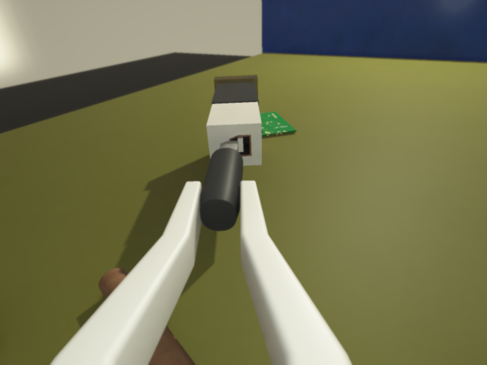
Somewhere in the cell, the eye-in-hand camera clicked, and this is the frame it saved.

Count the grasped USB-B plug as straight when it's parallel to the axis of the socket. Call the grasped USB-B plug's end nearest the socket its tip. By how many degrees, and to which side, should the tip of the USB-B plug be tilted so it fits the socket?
3° to the left
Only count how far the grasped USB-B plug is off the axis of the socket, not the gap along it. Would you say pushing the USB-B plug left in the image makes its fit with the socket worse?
Yes
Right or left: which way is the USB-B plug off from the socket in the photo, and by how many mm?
Left, 4.6 mm
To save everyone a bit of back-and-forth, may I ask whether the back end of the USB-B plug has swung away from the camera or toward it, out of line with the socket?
Away
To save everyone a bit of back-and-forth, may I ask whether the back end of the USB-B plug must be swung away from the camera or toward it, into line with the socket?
Toward
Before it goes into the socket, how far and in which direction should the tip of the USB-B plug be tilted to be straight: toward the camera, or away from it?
2° away from the camera
